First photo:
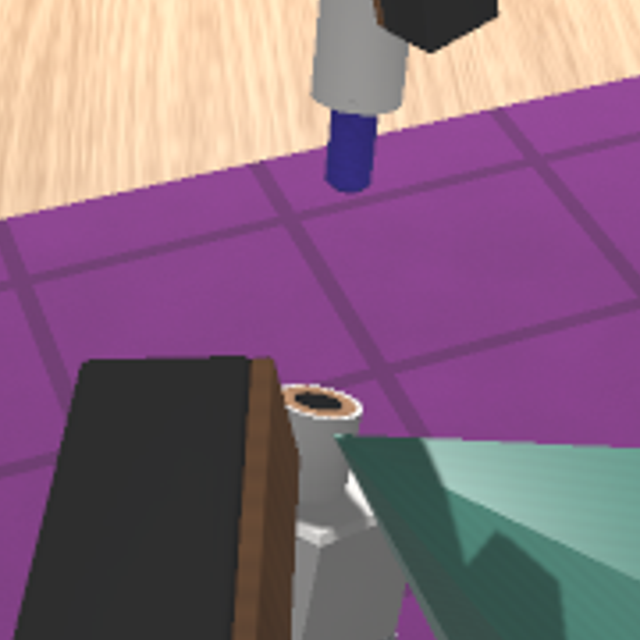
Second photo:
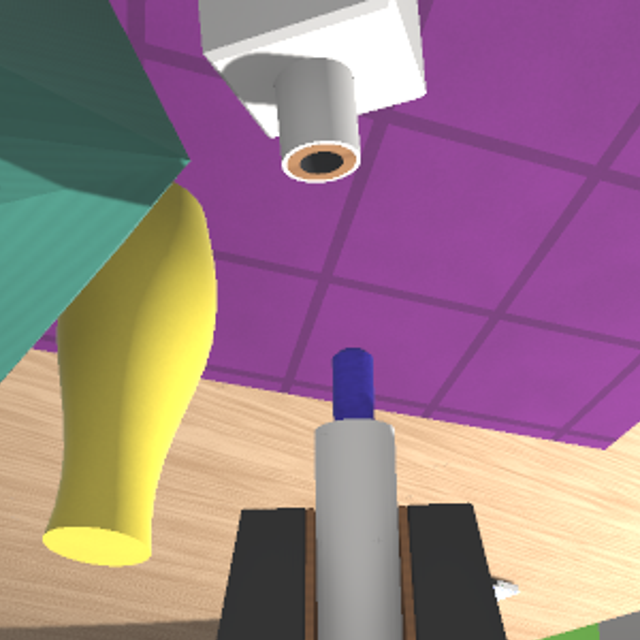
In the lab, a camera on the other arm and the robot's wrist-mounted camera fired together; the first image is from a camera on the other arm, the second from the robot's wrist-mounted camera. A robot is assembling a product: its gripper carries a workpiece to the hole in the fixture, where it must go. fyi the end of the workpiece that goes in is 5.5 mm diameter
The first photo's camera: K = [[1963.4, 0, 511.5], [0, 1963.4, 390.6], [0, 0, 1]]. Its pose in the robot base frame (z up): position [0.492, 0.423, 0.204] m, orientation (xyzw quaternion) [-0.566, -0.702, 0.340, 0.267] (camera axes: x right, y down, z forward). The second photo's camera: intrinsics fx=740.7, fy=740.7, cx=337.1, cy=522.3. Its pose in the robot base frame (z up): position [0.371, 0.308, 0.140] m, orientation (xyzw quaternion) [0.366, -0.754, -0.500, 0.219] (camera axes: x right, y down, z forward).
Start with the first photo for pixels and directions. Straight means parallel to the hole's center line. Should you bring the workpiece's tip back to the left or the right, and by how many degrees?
The left, 4°

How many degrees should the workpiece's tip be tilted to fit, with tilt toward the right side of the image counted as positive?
-4°

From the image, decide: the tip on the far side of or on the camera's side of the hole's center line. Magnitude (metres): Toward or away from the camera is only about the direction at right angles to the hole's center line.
0.0010 m to the far side

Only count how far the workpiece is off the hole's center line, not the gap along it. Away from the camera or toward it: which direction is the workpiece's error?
Away from the camera.

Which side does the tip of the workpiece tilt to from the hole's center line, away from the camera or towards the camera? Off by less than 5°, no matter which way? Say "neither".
away

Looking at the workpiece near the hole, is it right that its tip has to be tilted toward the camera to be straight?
Yes

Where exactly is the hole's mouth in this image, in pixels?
(318, 401)

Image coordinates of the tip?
(347, 186)

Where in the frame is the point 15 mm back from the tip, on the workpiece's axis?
(360, 64)

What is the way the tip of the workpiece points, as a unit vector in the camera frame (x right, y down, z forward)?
[-0.14, 0.87, 0.47]

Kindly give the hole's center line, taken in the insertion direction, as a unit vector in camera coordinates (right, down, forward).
[-0.21, 0.92, 0.32]

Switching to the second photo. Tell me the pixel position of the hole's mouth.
(321, 162)

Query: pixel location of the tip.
(352, 353)

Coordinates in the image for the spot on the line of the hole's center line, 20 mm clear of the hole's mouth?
(334, 307)

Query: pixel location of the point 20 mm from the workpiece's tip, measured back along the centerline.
(356, 498)

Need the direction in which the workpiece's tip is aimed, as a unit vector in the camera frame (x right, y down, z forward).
[-0.02, -0.98, 0.18]

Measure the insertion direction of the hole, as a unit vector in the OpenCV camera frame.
[-0.09, -1.00, 0.03]

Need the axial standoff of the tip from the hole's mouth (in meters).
0.0266

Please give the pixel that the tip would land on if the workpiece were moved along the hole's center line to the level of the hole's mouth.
(334, 159)

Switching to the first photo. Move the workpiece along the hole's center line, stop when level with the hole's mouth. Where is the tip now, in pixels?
(306, 396)

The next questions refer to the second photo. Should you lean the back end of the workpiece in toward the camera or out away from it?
away
